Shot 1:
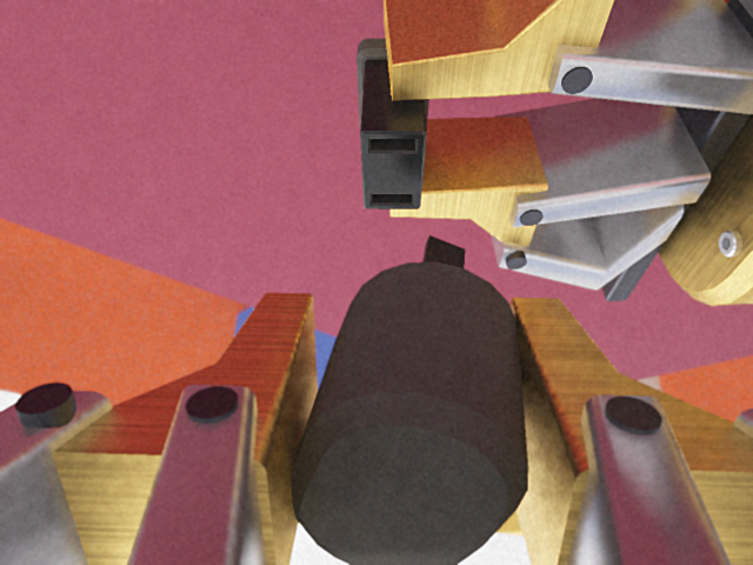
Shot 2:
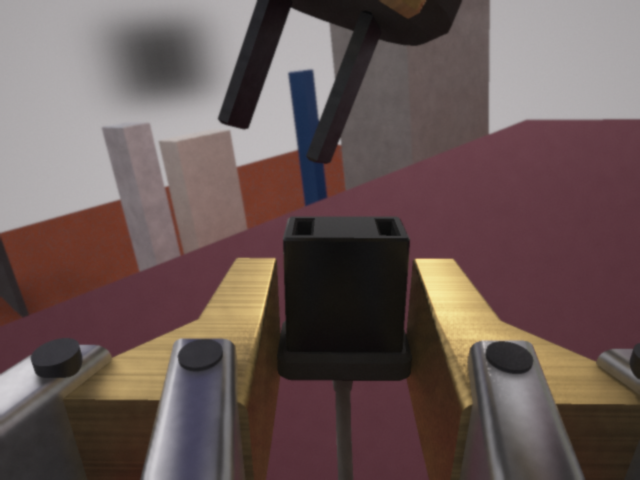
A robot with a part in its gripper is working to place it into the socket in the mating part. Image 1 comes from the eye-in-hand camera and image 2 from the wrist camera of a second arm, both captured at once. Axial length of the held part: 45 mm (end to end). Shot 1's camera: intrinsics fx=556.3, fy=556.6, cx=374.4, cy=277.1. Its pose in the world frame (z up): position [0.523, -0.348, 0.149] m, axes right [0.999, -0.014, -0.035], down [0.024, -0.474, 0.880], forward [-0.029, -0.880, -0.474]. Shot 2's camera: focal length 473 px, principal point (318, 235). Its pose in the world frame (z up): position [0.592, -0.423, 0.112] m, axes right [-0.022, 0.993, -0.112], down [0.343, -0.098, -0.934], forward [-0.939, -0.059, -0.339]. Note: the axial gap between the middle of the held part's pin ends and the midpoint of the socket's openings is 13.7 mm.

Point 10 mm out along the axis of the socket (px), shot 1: (392, 219)
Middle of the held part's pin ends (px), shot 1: (430, 274)
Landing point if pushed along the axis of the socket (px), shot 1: (428, 212)

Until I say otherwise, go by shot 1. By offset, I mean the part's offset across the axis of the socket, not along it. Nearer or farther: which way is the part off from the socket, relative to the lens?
Farther
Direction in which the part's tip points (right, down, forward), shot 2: [-0.36, 0.91, 0.21]
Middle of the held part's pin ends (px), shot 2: (274, 143)
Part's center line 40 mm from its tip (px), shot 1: (403, 470)

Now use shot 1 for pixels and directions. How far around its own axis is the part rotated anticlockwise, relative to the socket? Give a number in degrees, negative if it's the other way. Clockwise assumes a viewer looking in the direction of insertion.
-18

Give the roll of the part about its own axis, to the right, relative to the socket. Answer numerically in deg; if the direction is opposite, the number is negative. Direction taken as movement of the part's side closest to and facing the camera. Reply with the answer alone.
+18

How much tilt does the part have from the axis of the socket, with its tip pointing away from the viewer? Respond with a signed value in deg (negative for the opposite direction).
+22

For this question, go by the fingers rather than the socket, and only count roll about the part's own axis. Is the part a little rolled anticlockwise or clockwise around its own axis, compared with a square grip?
Clockwise

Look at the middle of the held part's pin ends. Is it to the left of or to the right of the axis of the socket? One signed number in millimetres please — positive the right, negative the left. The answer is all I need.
+6

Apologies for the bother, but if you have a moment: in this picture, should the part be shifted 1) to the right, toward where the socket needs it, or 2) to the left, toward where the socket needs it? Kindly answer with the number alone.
2
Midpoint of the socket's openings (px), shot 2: (345, 226)
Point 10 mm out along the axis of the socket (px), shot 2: (346, 161)

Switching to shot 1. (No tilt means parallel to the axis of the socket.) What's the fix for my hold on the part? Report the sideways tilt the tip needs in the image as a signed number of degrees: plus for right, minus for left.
-6°

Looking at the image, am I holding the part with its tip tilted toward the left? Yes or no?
No
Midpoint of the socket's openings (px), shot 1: (392, 174)
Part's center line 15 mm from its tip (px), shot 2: (316, 28)
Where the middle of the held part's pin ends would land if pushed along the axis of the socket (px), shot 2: (278, 242)

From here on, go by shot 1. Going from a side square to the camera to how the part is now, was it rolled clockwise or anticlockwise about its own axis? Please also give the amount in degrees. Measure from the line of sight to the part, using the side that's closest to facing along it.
Clockwise, 16 deg
